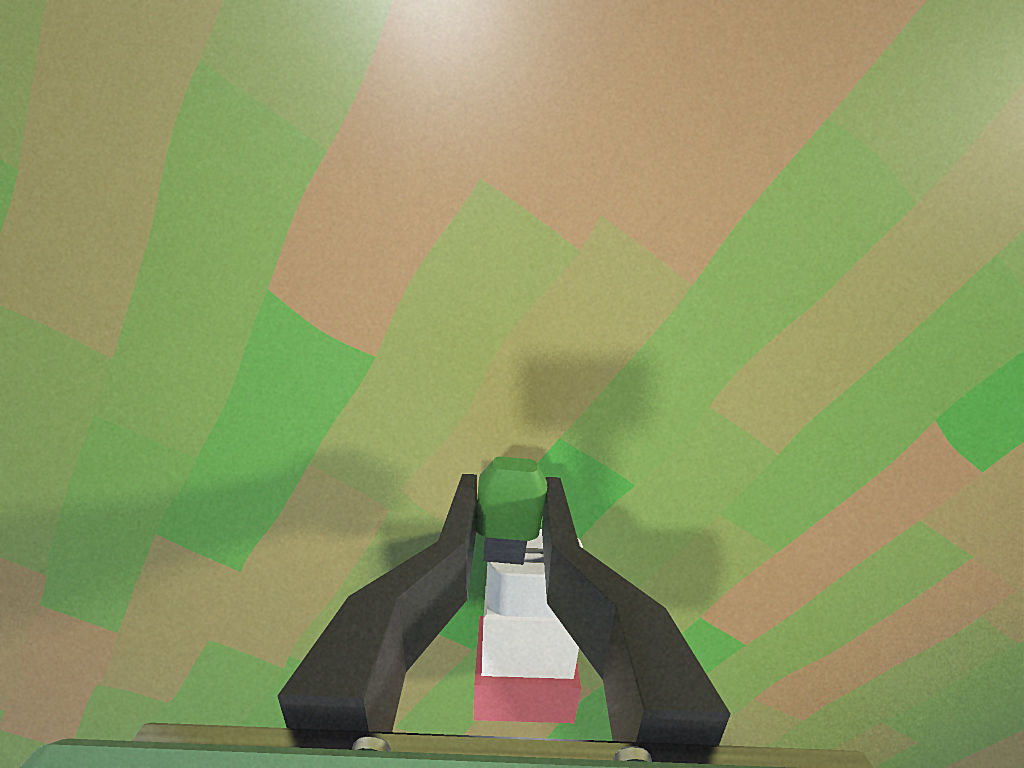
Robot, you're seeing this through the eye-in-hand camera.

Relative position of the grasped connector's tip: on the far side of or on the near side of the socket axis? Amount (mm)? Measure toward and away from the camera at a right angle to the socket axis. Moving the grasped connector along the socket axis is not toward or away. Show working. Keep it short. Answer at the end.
Tip at (503, 557), socket at (530, 555)
Gap along the axis ≈ 8.7 mm
Pushed straight in, it lands at (502, 578)
Its miss has a component of 25.7 px to the near side
Scale that way ≈ 2.56 px/mm
Offset = 25.7 / 2.56 = 10.0 mm
Answer: Near side, 10.0 mm
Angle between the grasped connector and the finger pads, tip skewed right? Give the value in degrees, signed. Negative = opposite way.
-4
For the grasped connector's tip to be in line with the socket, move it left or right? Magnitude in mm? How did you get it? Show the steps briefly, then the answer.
Tip at (503, 557), socket at (530, 555)
Gap along the axis ≈ 8.7 mm
Pushed straight in, it lands at (502, 578)
Its miss has a component of 26.7 px left
Scale that way ≈ 3.17 px/mm
Offset = 26.7 / 3.17 = 8.4 mm
Answer: Right, 8.4 mm
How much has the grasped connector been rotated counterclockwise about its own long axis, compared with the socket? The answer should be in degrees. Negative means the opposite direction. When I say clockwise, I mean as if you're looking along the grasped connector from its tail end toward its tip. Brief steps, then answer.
Across its tip, its midline runs from (483, 555) to (523, 559)
Matched to the socket, that would run from (483, 555) to (523, 558)
So it's rolled about 1° clockwise
Answer: -1
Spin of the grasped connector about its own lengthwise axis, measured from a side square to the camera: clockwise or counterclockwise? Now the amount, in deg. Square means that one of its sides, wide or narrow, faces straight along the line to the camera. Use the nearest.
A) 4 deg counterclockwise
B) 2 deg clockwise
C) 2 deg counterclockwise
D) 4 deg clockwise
A
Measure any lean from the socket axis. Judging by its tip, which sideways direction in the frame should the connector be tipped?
Right
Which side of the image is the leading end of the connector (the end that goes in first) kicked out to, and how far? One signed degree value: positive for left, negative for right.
3°
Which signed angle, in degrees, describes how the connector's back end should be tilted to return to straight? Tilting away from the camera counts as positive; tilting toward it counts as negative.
+4°
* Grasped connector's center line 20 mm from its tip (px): (509, 507)
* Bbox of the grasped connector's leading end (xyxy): [482, 549, 523, 565]
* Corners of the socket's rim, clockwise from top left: (511, 548), (549, 549), (551, 562), (511, 561)
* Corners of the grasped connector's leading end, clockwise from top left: (484, 549), (523, 552), (523, 565), (482, 561)
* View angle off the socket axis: 44 deg
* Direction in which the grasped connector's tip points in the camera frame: [-0.10, 0.88, 0.46]
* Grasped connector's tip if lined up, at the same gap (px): (532, 534)
